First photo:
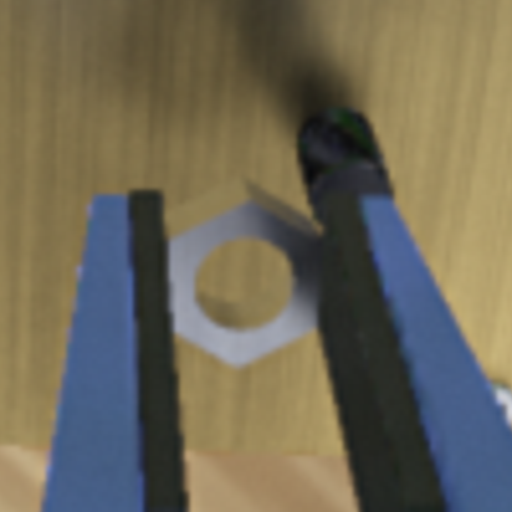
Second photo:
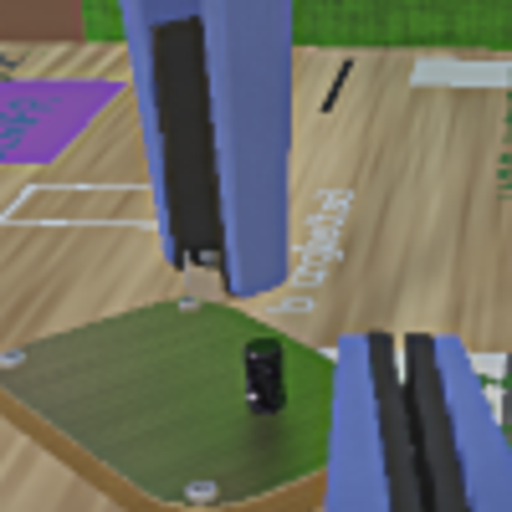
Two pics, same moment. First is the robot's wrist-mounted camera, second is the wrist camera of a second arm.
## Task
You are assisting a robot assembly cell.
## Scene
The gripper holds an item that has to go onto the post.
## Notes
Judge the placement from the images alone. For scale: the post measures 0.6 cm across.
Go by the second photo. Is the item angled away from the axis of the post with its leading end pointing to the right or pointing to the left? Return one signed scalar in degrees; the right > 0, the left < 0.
-6
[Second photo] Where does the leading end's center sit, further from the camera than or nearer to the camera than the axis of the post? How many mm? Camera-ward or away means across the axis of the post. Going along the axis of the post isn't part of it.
6.3 mm further
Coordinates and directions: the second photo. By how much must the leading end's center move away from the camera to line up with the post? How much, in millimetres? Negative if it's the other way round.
-6.3
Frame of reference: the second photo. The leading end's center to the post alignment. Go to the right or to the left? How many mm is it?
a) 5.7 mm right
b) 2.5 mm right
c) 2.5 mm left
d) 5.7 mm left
a
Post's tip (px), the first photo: [352, 201]
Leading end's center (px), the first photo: [233, 256]
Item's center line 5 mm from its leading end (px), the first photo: [243, 284]
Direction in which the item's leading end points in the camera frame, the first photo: [-0.13, -0.40, 0.91]
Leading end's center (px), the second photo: [218, 290]
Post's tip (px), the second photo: [262, 345]
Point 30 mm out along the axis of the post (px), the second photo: [249, 142]
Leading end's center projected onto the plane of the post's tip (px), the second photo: [222, 329]
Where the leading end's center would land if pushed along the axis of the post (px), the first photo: [227, 214]
